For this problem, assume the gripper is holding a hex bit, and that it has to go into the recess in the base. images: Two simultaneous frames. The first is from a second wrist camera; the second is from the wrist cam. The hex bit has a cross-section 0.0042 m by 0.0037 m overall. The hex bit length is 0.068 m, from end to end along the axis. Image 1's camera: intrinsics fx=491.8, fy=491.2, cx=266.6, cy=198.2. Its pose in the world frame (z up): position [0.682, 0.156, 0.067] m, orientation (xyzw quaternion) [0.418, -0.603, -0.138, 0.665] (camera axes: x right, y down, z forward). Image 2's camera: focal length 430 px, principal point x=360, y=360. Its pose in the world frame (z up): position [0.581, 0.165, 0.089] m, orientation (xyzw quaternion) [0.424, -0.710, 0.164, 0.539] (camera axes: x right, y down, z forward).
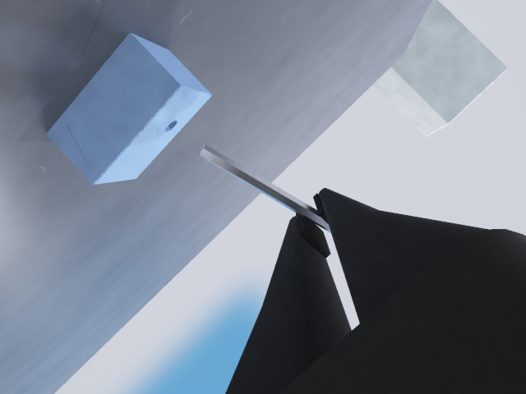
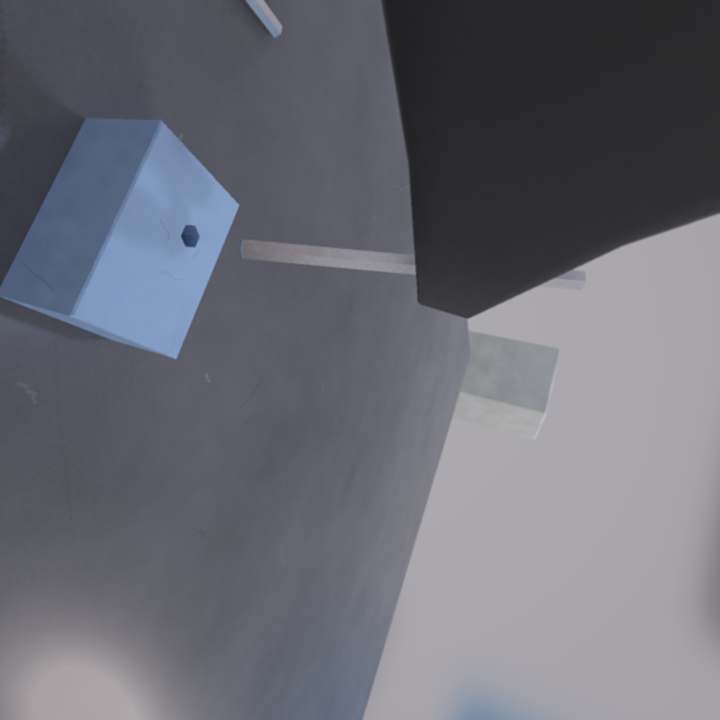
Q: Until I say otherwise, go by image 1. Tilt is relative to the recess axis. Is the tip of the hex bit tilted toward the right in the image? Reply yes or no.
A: no
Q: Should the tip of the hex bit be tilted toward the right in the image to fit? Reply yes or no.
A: yes
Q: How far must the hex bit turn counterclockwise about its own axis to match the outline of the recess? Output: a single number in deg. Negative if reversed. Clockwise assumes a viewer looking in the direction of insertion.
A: 2
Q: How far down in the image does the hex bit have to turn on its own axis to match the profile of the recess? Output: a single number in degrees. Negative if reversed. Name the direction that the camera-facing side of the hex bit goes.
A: 2
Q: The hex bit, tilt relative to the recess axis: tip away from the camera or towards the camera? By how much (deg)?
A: 15° towards
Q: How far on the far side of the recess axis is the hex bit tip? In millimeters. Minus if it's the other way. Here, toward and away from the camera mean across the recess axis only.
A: 3.2
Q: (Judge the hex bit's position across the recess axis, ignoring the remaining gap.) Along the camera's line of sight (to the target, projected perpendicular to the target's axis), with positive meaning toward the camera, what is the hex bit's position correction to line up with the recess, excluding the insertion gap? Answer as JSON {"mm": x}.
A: {"mm": 3.2}
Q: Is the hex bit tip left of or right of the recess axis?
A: Right
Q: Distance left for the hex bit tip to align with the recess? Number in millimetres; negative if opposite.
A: 1.7
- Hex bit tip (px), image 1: x=201, y=149
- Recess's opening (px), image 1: x=171, y=126
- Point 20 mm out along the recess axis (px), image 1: x=216, y=174
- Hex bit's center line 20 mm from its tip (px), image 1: x=257, y=182
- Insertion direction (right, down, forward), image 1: [-0.69, -0.72, 0.08]
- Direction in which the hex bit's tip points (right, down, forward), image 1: [-0.85, -0.49, -0.18]
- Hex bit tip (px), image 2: x=243, y=248
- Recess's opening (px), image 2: x=190, y=236
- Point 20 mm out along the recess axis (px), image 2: x=272, y=249
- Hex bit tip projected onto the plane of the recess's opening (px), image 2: x=203, y=242
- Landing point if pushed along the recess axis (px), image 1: x=177, y=124
